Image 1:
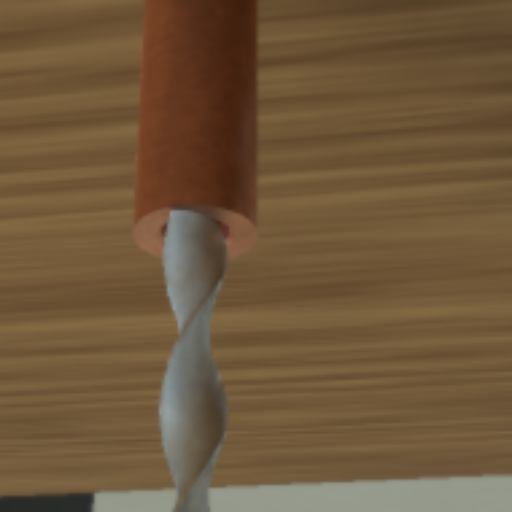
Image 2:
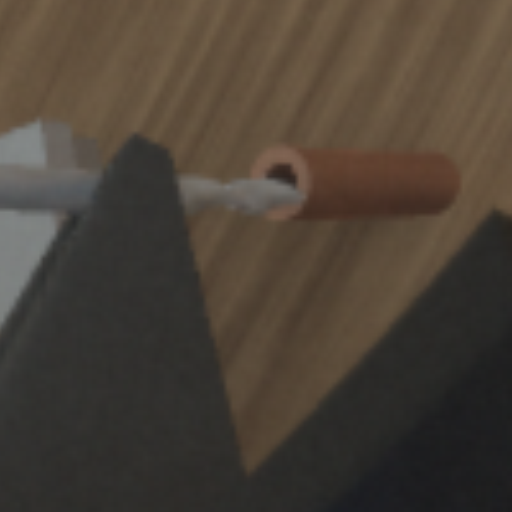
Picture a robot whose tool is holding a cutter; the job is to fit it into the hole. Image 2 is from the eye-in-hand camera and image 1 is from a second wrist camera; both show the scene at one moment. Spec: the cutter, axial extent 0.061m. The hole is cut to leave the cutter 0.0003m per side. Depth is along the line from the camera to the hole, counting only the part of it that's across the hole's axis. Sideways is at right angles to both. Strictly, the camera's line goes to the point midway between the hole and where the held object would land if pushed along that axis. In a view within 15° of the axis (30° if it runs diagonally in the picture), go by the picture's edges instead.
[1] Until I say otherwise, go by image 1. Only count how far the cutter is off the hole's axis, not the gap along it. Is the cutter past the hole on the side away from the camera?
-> No

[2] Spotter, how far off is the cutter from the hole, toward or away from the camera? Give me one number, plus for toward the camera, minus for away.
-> +2.9 mm

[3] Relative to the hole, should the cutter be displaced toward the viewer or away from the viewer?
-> Away from the viewer
